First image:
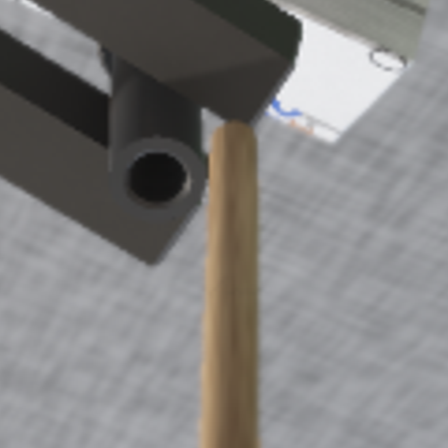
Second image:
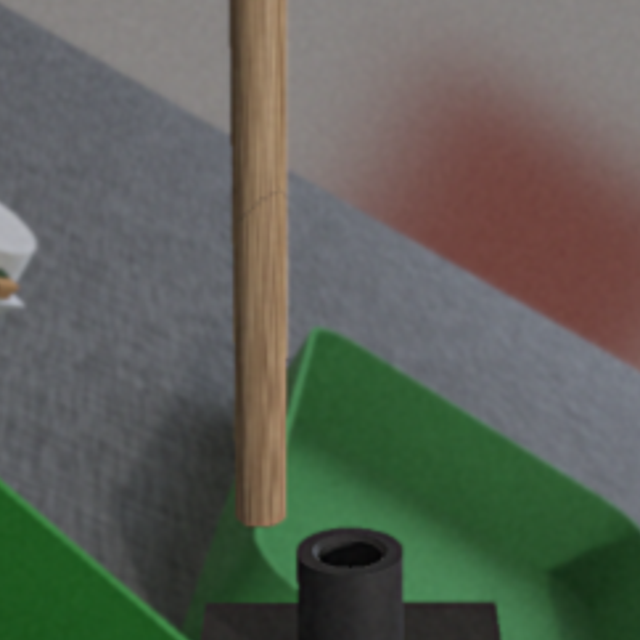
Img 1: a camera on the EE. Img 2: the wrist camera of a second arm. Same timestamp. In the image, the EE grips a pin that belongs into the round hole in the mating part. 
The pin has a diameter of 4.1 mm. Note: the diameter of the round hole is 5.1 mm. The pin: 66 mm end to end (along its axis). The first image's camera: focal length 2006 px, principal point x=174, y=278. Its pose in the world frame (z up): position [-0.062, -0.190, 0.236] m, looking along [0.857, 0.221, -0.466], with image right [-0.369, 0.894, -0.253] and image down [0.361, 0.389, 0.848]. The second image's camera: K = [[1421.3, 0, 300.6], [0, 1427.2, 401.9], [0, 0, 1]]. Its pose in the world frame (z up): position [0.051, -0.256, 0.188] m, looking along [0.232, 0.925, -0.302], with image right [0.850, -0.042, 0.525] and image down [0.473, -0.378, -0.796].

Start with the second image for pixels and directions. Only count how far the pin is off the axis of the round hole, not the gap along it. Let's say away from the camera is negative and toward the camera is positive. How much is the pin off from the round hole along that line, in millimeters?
-3.7 mm
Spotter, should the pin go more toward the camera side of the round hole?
Yes
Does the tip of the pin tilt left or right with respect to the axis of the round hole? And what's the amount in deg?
Left, 1 deg
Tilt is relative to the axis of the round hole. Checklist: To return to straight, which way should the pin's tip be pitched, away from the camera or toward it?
The tip should be pitched 2° toward the camera.
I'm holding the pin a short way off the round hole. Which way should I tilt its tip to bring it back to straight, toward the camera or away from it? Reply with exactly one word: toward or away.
toward
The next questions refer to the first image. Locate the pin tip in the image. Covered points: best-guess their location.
x=234, y=141
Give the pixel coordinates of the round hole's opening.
x=157, y=180
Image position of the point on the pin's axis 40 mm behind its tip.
x=230, y=416
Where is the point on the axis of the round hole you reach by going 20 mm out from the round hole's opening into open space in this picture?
x=159, y=303
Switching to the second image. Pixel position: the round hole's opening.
x=349, y=550
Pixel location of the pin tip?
x=260, y=517
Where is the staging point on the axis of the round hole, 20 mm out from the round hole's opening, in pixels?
x=347, y=308
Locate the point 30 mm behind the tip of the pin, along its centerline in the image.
x=258, y=152
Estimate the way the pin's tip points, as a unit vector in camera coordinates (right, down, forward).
[-0.01, 0.92, 0.39]
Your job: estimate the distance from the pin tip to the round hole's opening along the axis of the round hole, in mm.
1.3 mm
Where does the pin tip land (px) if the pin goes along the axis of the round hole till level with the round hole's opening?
x=261, y=531
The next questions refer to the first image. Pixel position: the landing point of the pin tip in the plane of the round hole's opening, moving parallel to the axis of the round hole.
x=233, y=134
